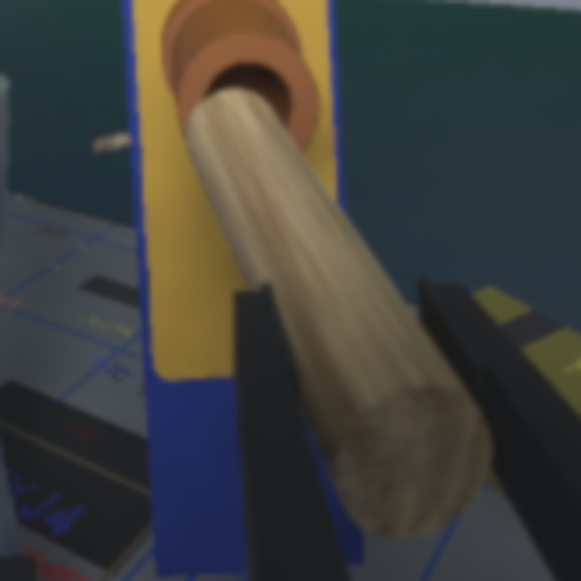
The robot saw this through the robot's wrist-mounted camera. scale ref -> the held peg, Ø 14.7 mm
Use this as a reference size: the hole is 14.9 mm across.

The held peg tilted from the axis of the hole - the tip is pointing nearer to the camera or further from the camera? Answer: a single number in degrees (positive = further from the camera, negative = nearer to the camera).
-8.0
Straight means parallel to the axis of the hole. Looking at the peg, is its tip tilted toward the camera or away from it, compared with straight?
toward
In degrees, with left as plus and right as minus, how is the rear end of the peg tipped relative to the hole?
-7.2°
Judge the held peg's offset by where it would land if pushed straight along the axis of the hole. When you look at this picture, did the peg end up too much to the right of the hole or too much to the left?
left
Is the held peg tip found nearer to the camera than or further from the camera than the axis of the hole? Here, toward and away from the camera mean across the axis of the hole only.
nearer
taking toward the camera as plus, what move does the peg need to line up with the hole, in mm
-1.8 mm
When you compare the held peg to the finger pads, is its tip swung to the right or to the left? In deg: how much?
left, 7.4°
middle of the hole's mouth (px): (248, 106)
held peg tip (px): (231, 134)
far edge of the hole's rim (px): (260, 148)
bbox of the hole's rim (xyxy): [205, 63, 292, 150]
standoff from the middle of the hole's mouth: 15.0 mm
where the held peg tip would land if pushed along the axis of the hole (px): (223, 103)
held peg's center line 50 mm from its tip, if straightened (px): (275, 306)
